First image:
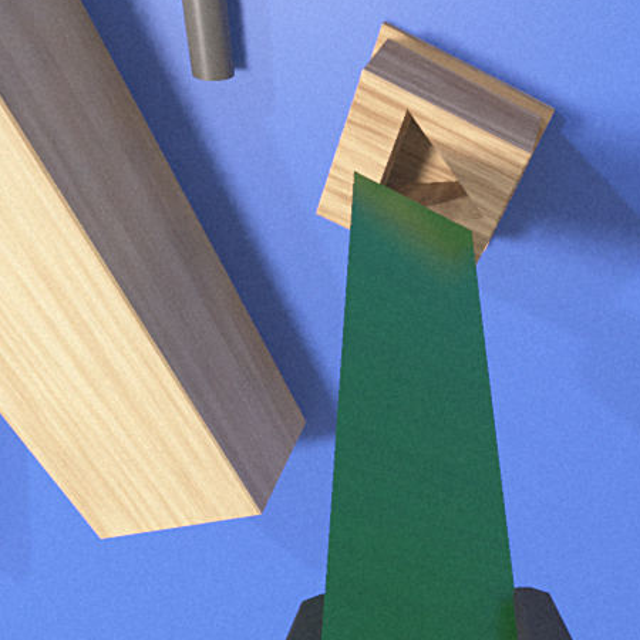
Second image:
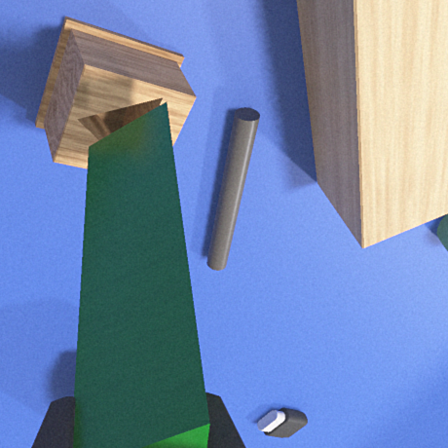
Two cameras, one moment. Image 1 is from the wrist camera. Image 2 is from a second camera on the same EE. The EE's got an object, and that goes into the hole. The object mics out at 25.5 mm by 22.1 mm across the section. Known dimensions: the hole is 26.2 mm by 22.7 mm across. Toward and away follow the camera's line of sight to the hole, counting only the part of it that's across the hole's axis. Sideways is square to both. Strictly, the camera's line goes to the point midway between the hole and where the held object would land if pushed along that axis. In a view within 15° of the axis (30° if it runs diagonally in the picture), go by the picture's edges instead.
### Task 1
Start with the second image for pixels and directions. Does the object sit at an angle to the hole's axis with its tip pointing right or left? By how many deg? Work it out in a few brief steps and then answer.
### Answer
Tip at (140, 145)
50 mm back along its center line: (146, 258)
If it were straight, that would be at (190, 266)
The difference has a component of 36.9 px left
At about 4.36 px/mm, that's 36.9 / 4.36 = 8.5 mm
Its rear end leans asin(8.5 / 50) = 10° that way, so its tip points right
Answer: right, 10°
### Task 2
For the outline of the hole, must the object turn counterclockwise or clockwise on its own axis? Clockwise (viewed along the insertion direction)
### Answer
clockwise
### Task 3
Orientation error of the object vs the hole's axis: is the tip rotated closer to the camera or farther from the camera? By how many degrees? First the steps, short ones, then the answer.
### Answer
Tip at (140, 145)
50 mm back along its center line: (146, 258)
If it were straight, that would be at (190, 266)
The difference has a component of 20.9 px closer to the camera
At about 2.96 px/mm, that's 20.9 / 2.96 = 7.1 mm
Its rear end leans asin(7.1 / 50) = 8° that way, so its tip points farther from the camera
Answer: farther, 8°
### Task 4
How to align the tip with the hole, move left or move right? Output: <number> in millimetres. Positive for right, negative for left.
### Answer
-2.8
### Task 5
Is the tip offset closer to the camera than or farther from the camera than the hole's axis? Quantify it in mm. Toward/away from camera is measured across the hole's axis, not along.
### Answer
closer, 3.0 mm
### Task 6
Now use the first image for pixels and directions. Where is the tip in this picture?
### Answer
(396, 232)
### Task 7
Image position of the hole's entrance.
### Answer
(418, 186)
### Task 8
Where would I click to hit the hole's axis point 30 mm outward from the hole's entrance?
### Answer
(386, 252)
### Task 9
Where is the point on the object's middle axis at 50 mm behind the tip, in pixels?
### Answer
(397, 398)
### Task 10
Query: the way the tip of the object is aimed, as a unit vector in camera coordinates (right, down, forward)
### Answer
[-0.04, -0.73, 0.68]
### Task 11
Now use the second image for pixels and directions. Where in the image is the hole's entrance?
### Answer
(124, 130)
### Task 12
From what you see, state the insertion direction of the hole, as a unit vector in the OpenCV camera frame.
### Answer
[-0.24, -0.76, 0.60]
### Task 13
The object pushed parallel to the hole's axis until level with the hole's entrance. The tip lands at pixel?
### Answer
(129, 118)
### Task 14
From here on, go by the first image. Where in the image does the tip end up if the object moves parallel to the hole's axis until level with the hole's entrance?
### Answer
(410, 203)
